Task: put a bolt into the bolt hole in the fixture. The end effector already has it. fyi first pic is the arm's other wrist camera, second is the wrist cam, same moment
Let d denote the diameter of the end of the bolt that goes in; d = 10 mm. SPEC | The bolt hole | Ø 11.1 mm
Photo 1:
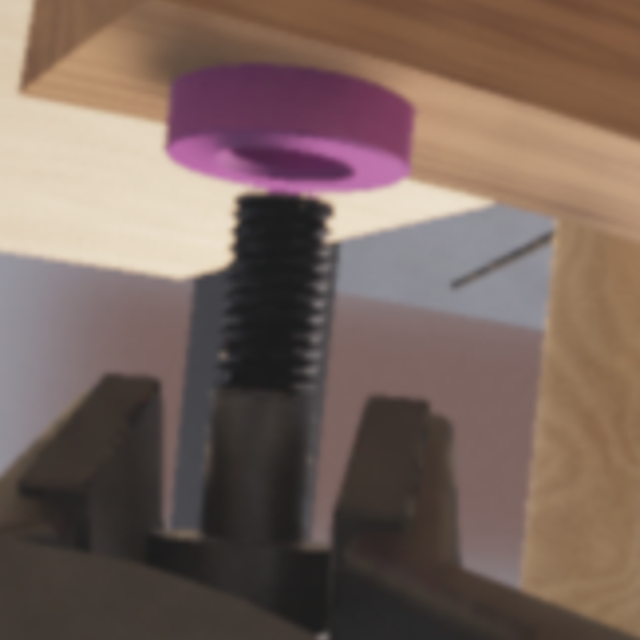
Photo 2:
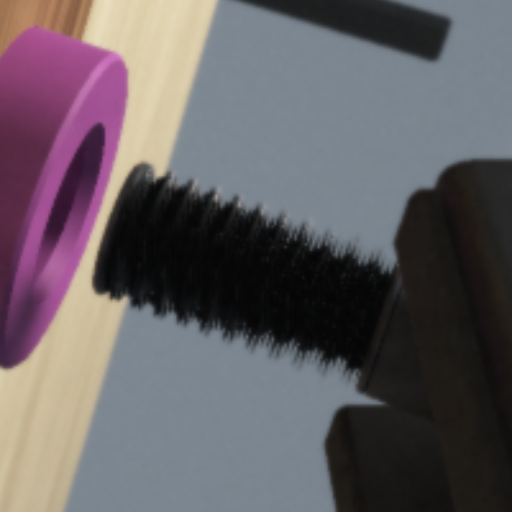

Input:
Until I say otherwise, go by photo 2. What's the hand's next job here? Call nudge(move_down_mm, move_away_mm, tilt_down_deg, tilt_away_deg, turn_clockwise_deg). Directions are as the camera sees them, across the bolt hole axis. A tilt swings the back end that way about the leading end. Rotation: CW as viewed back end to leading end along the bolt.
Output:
nudge(0.3, 0.2, 0, 0, 0)
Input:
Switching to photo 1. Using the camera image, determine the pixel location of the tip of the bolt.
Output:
(284, 201)
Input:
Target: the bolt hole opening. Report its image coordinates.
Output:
(285, 165)
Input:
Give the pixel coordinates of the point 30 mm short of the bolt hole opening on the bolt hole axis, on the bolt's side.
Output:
(252, 485)
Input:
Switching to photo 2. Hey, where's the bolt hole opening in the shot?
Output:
(69, 213)
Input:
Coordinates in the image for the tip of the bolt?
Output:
(116, 226)
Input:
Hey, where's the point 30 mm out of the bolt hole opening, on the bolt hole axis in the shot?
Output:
(507, 372)
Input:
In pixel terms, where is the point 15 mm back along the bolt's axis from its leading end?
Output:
(331, 304)
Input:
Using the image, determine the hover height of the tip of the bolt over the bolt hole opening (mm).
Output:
3.4
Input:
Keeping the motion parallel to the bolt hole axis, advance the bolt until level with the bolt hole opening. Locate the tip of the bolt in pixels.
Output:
(70, 209)
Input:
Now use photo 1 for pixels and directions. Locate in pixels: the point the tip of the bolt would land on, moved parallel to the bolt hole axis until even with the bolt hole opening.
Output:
(288, 166)
